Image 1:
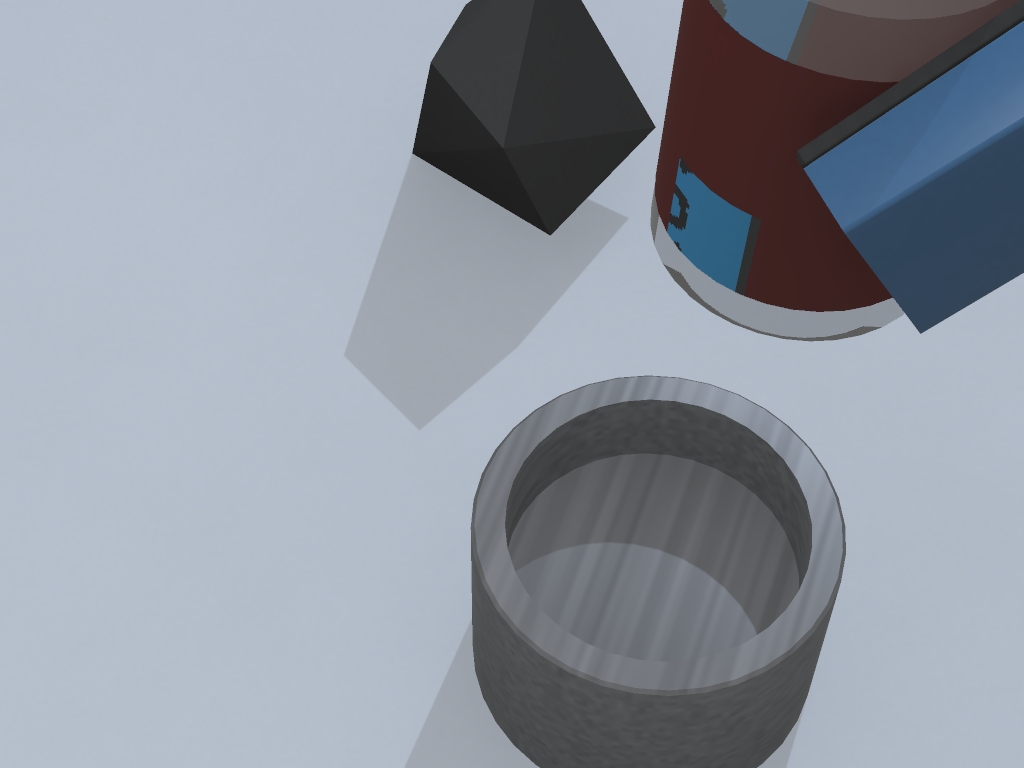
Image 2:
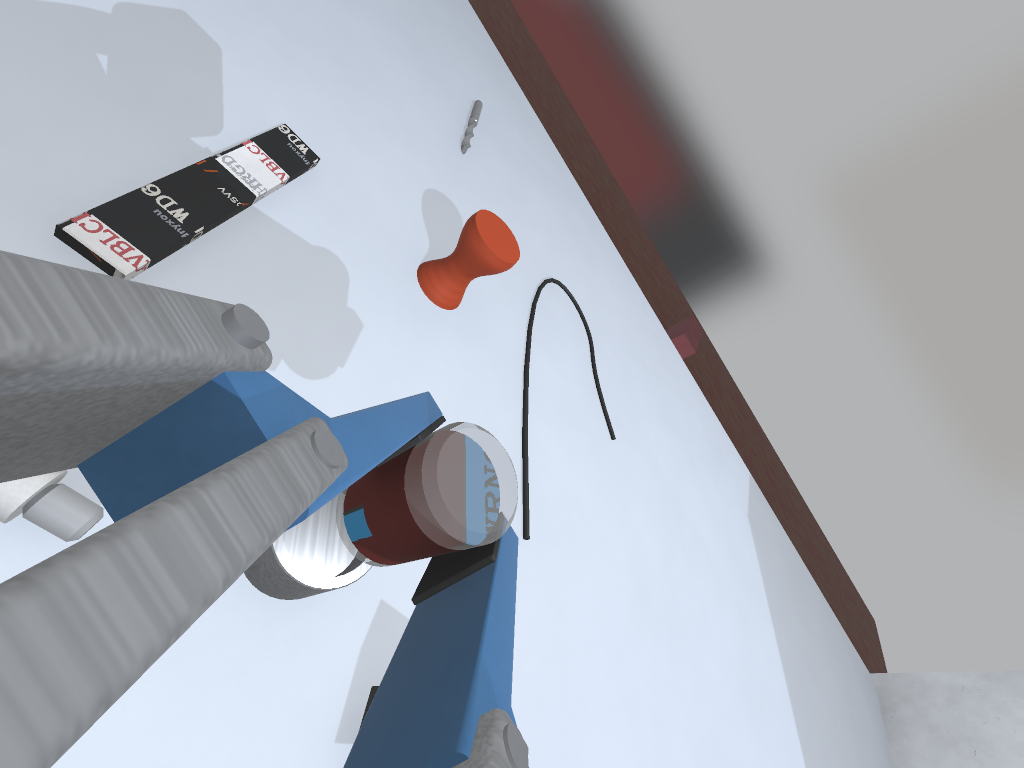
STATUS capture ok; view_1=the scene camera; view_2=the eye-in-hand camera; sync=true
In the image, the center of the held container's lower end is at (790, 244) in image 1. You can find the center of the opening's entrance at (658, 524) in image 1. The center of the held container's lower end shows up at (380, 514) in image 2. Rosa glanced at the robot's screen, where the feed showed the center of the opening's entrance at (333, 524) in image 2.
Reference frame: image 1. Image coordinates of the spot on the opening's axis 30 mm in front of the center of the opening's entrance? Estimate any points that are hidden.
(681, 350)

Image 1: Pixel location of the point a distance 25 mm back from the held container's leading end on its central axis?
(843, 29)

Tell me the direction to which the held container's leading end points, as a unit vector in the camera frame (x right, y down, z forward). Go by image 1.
[-0.05, 0.61, 0.79]

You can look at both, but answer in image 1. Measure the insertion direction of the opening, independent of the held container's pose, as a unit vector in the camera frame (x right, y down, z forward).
[-0.01, 0.59, 0.81]

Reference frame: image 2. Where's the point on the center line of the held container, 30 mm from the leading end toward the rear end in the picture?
(452, 488)

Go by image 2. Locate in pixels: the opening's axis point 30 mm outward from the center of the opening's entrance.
(384, 502)

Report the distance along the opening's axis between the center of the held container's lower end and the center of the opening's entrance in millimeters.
40.4 mm

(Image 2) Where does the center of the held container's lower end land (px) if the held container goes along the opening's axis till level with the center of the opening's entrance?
(308, 544)

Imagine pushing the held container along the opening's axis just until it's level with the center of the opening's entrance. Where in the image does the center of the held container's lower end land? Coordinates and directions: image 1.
(741, 492)

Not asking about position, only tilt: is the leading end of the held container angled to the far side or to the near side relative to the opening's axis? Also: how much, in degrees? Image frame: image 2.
Far side, 3°

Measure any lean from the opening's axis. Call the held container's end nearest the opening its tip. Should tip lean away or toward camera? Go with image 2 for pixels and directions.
toward

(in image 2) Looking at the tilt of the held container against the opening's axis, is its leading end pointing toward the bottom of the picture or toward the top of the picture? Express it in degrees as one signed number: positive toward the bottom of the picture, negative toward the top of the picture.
-1

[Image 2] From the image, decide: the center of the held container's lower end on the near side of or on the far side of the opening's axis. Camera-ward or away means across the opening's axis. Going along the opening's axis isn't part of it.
Near side

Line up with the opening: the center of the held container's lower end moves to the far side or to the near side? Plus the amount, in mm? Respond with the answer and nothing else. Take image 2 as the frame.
Far side, 9.4 mm

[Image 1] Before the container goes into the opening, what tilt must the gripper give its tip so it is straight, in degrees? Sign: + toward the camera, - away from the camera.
-2°
